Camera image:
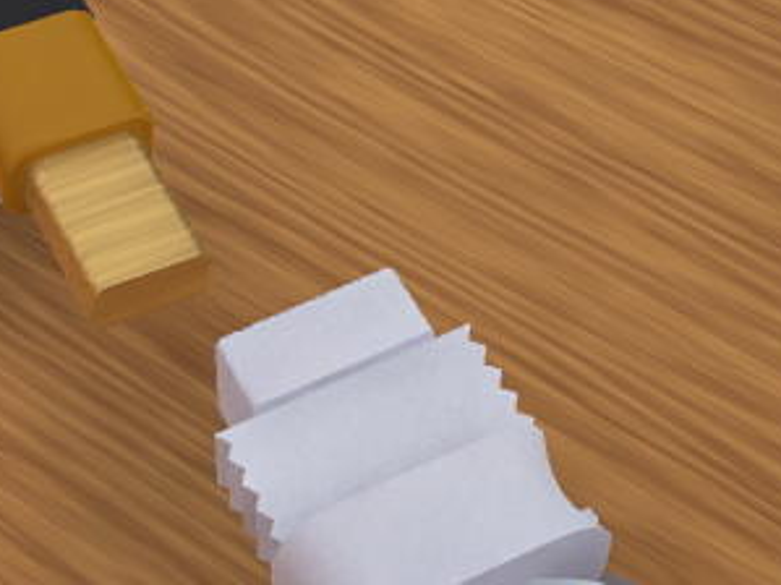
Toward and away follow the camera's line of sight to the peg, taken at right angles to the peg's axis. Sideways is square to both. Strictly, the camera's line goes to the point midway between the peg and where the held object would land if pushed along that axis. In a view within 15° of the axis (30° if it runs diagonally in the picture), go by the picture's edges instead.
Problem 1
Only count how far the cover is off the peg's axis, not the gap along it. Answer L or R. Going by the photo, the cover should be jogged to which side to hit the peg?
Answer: L

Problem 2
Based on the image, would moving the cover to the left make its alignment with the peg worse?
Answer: No

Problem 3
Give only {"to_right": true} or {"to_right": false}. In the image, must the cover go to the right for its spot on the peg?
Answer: {"to_right": false}

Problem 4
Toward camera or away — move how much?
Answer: 4.1 mm away from the camera.

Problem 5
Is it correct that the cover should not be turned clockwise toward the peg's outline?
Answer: No

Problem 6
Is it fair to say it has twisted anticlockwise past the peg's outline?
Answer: Yes

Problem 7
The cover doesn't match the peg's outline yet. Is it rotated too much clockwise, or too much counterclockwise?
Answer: It's rotated too much counterclockwise.
